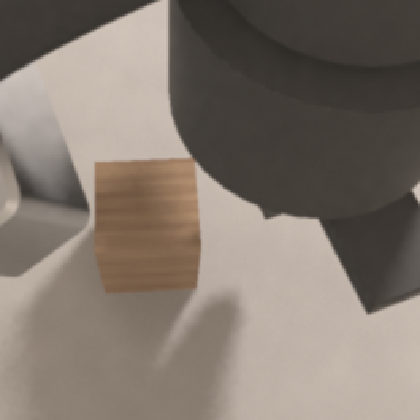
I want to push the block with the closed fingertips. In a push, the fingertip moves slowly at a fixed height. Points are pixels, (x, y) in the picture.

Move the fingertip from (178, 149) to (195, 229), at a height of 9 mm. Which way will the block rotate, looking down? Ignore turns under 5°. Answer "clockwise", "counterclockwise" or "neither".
clockwise

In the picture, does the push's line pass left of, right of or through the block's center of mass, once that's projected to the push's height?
Right of it

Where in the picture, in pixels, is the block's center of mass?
(147, 228)

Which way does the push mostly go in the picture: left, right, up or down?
down
